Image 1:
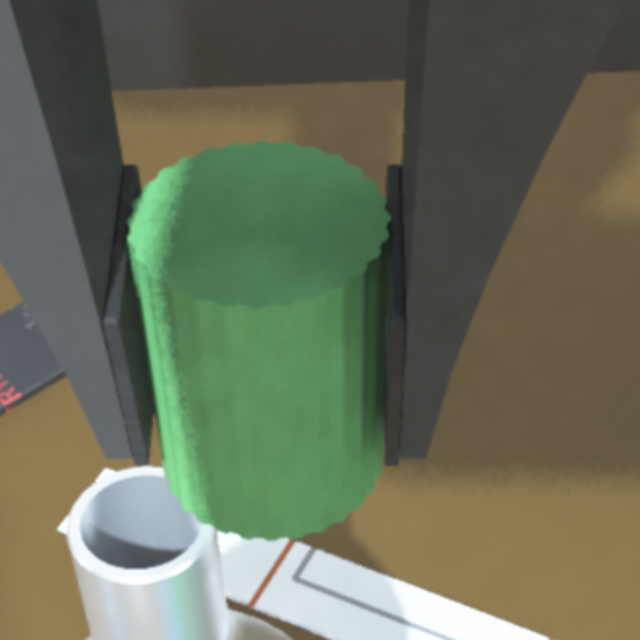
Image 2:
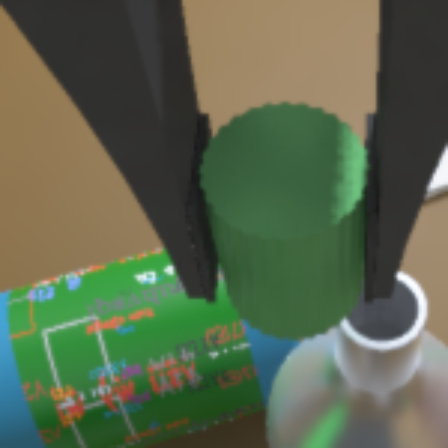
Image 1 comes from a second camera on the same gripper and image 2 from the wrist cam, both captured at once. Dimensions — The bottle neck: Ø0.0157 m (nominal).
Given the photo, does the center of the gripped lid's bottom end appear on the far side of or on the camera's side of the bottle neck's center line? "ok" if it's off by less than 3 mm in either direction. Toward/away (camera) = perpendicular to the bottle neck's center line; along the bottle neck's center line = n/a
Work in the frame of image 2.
ok
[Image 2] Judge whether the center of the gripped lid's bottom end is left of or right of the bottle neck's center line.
Left
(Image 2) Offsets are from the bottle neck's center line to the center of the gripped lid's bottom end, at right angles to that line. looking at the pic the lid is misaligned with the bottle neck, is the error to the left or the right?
to the left
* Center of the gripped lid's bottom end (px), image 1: [273, 454]
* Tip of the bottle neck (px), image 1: [141, 520]
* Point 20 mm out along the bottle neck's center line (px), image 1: [117, 388]
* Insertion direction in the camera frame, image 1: [0.00, 0.66, 0.75]
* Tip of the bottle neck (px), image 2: [381, 307]
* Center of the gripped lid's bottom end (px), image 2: [294, 278]
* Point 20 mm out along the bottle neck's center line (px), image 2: [387, 247]
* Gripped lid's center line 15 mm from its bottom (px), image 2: [290, 228]
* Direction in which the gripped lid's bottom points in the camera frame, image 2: [0.00, 0.46, 0.89]
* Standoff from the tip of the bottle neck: 10.4 mm
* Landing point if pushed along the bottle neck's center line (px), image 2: [297, 308]
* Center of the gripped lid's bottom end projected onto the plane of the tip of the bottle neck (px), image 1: [277, 520]
